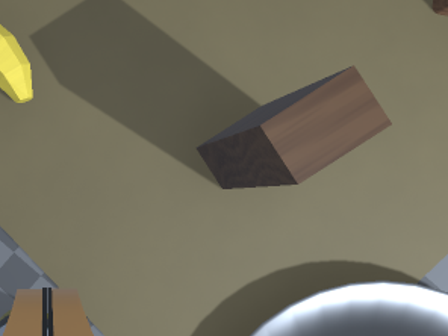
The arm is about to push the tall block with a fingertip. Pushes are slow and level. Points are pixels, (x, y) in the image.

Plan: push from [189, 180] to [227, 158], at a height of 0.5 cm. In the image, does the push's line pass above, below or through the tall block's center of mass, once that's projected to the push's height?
Through it

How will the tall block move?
It slides along with almost no turn.
